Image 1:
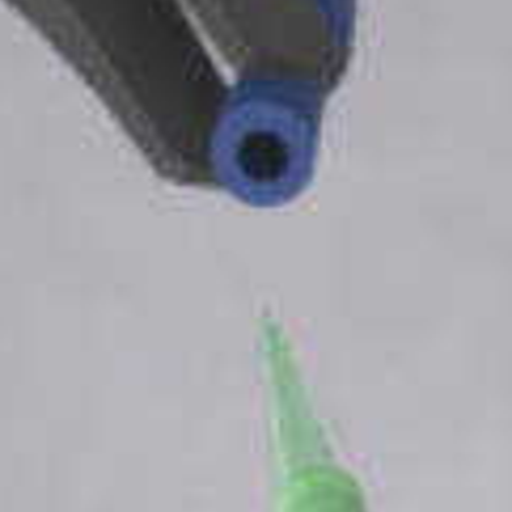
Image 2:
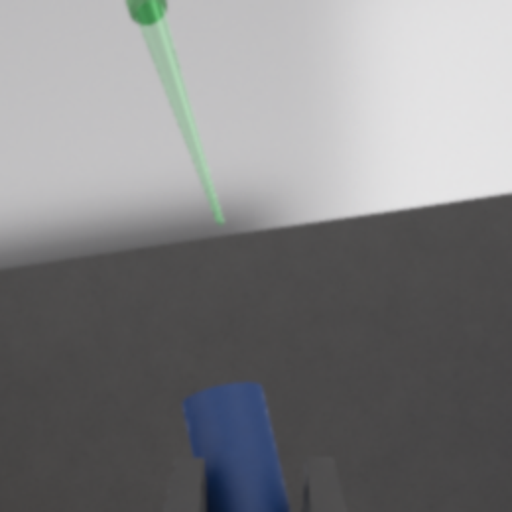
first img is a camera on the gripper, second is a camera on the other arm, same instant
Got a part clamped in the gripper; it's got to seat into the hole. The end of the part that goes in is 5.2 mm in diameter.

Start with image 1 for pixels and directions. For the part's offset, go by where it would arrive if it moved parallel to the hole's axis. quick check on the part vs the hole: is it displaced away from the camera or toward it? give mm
away from the camera, 7 mm
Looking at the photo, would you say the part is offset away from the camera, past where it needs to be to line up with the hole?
Yes
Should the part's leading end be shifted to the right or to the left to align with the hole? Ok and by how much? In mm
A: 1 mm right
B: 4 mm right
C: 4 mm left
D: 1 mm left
C
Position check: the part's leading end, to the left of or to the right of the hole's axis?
Right
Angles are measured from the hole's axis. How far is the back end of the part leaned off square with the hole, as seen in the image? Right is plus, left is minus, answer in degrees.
9.2°
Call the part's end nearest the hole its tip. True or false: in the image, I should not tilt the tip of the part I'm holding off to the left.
True
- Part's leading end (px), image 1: x=265, y=311
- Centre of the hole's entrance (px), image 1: x=263, y=156
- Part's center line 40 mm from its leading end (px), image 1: x=311, y=474
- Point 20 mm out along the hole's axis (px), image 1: x=250, y=207
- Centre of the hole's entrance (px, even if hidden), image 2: x=222, y=396
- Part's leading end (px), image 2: x=220, y=223
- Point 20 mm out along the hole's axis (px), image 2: x=194, y=271
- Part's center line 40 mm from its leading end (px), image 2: x=157, y=34
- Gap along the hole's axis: 30 mm
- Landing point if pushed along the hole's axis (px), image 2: x=260, y=397
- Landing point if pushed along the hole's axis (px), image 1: x=282, y=224
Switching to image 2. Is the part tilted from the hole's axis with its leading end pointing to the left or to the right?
Right
